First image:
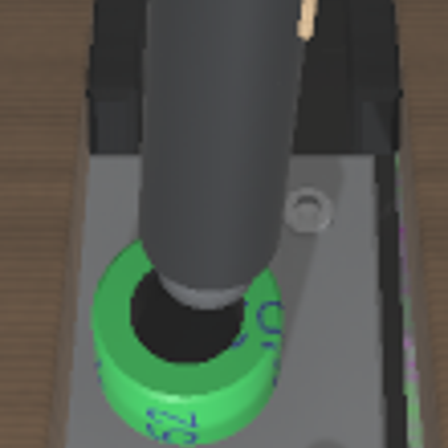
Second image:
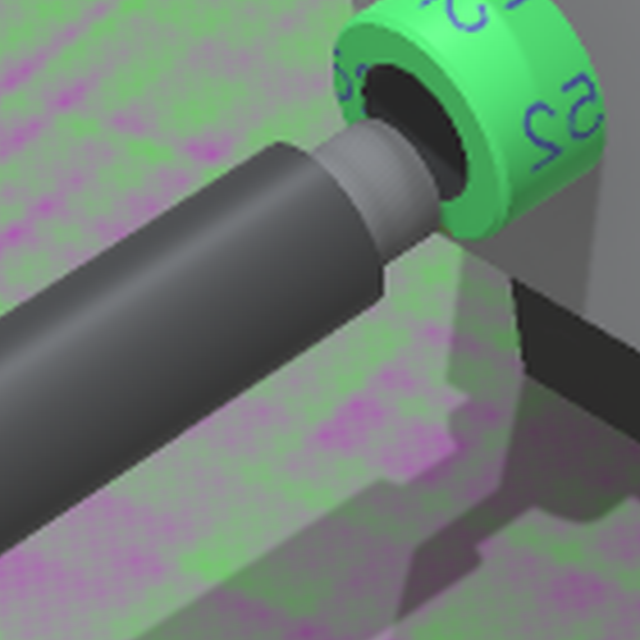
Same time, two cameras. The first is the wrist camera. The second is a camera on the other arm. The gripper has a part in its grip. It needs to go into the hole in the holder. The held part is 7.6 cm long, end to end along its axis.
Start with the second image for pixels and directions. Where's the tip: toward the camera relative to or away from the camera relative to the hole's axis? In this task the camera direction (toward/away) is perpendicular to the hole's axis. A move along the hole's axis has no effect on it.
away

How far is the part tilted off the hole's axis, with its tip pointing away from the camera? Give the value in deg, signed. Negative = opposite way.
-4

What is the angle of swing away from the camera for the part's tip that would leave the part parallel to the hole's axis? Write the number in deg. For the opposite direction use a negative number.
4
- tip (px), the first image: (206, 265)
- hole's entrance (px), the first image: (187, 309)
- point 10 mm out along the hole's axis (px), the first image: (184, 246)
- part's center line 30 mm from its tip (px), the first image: (225, 32)
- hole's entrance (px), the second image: (414, 132)
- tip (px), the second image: (400, 174)
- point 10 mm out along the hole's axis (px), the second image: (276, 220)
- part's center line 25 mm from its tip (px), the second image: (36, 412)
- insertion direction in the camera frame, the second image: [0.68, -0.53, 0.51]
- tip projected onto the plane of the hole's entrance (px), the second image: (405, 170)
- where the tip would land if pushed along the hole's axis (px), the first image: (206, 268)
